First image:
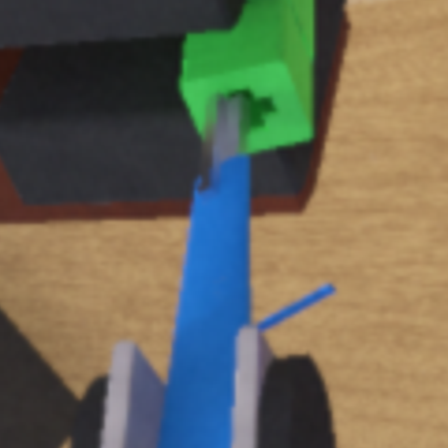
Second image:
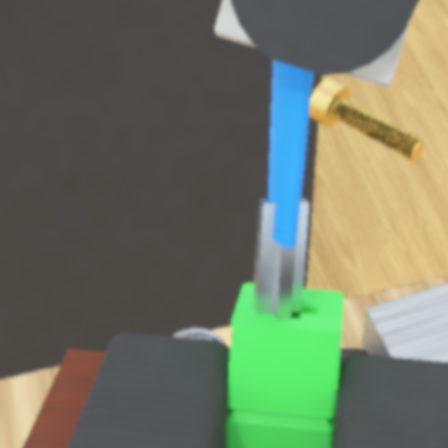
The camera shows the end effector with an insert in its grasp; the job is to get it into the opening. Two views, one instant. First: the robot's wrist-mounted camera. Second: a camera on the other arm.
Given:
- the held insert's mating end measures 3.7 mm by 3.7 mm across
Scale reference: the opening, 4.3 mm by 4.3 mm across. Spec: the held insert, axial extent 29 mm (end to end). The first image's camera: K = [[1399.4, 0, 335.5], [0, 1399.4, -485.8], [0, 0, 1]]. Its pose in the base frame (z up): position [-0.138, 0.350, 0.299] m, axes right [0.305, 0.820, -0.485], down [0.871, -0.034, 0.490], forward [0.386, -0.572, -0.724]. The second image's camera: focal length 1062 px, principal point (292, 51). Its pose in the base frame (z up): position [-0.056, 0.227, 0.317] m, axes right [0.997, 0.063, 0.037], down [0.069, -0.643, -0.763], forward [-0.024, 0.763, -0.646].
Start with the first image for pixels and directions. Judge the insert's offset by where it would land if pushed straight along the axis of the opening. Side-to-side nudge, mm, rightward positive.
1.5 mm
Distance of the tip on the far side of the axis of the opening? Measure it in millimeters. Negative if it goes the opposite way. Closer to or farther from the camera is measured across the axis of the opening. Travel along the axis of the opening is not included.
-0.5
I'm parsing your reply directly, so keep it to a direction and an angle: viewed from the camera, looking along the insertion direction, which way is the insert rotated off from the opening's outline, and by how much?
counterclockwise 22°
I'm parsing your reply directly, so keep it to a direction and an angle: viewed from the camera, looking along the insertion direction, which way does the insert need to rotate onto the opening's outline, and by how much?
clockwise 22°
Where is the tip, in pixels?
(227, 107)
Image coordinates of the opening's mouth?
(247, 111)
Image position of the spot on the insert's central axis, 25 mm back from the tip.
(204, 422)
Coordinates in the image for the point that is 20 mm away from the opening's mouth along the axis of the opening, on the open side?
(233, 351)
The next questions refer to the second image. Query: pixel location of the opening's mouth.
(290, 306)
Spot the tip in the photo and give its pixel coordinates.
(276, 310)
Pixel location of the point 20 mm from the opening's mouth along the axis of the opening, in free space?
(306, 64)
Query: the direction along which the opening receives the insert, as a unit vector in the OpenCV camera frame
[-0.06, 0.99, 0.15]
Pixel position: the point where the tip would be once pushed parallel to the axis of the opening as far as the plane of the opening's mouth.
(276, 311)
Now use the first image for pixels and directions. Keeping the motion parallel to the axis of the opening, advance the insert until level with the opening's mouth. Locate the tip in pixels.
(227, 105)
